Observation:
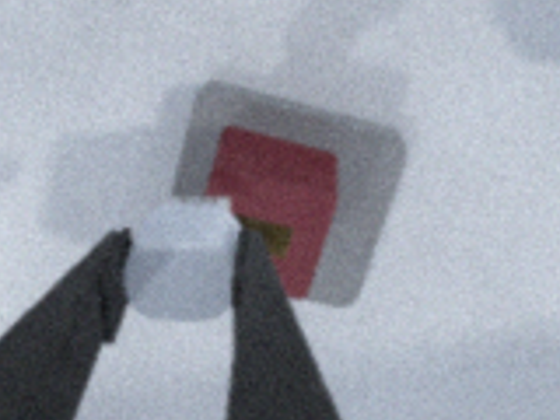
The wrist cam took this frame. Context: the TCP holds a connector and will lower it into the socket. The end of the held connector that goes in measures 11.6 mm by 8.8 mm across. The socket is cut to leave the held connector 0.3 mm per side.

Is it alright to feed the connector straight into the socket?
Not yet. Tilt the connector's rear end 7° away from the viewer, pivoting on its tip. Turn it 16° clockwise, as seen from its rear end. Shift the connector 12.6 mm to the right and 6.7 mm away from the viewer. Then guide it straight in.
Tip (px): (199, 213)
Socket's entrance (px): (260, 236)
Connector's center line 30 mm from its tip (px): (182, 274)
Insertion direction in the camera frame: [-0.01, -0.35, 0.94]
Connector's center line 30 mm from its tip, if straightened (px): (177, 294)
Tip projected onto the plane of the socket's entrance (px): (204, 194)
